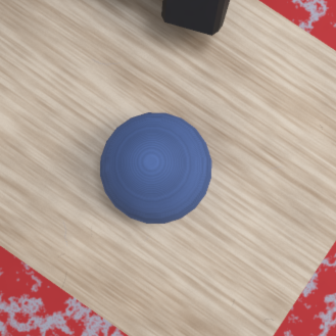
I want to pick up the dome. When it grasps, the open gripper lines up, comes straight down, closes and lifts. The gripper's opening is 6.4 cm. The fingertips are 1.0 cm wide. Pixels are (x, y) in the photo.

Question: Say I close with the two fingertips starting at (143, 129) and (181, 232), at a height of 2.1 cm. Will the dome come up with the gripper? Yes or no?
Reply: No
